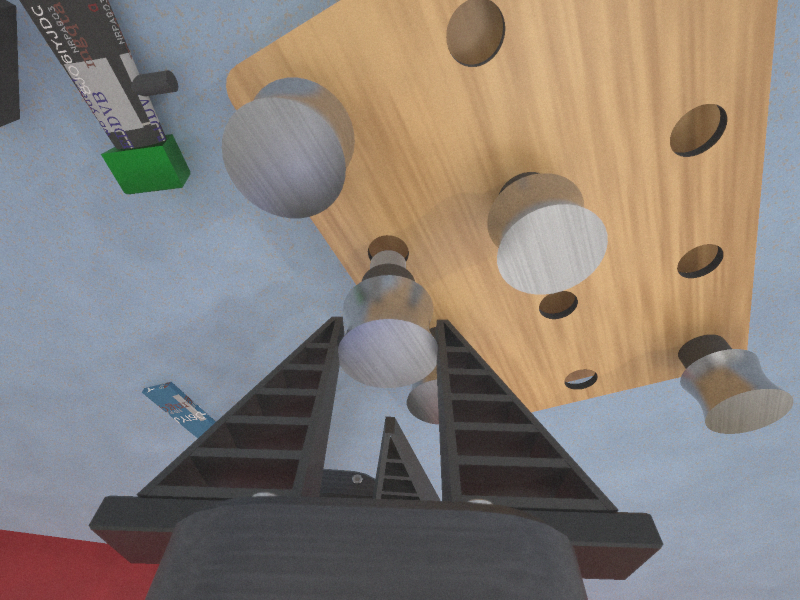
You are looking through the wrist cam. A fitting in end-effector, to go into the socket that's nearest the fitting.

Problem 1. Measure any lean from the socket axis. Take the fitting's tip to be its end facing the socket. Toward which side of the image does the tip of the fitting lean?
Left

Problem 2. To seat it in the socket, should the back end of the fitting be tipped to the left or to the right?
left

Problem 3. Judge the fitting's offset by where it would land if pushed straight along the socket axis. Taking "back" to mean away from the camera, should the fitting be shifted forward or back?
forward

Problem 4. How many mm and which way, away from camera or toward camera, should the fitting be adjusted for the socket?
3.2 mm toward the camera.
